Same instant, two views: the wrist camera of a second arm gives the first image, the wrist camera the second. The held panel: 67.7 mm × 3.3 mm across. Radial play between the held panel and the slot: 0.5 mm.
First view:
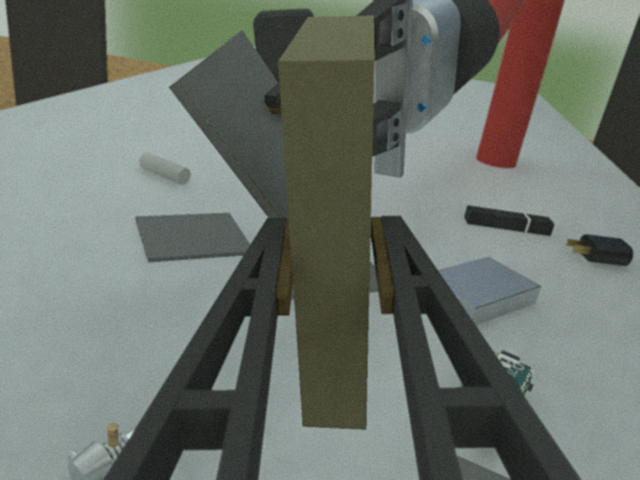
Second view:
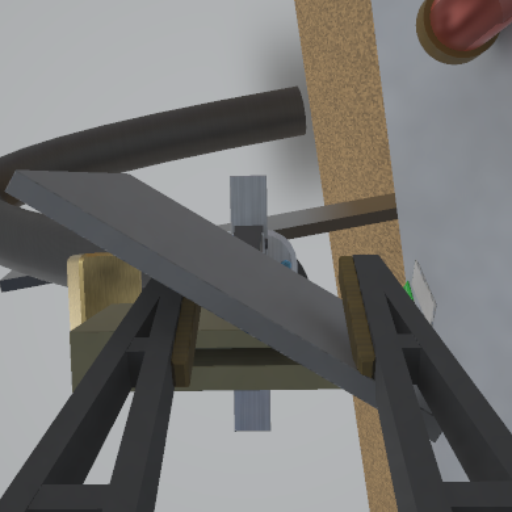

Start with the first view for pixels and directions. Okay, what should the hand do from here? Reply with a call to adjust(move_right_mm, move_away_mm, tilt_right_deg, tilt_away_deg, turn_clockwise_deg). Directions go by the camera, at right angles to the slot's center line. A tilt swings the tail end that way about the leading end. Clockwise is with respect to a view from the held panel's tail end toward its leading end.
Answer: adjust(24.5, -8.2, -1, 1, -32)
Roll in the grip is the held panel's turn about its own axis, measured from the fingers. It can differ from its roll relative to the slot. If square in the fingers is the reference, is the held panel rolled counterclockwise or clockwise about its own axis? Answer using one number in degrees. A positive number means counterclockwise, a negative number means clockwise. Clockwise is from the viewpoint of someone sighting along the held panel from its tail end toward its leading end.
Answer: -32
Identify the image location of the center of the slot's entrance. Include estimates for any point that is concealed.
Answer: [339, 189]
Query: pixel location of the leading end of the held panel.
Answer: [249, 185]
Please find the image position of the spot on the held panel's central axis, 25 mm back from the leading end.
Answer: [266, 152]
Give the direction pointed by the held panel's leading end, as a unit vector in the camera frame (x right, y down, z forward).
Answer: [-0.11, 0.51, -0.85]
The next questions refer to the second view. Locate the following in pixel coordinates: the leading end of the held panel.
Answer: [249, 252]
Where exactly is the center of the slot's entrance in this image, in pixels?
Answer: [250, 356]
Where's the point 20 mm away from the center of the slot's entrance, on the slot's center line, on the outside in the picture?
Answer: [248, 377]
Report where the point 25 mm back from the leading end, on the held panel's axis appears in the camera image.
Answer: [244, 265]
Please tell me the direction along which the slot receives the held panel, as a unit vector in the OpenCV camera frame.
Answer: [0.03, -0.11, 0.99]
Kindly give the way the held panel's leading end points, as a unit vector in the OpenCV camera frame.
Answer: [0.04, -0.14, 0.99]
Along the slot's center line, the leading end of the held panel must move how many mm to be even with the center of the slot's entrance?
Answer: 2.9 mm
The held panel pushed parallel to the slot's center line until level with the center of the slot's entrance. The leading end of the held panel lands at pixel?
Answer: [249, 251]
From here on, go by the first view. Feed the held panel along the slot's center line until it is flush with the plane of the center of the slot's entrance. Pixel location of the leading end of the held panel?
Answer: [247, 189]
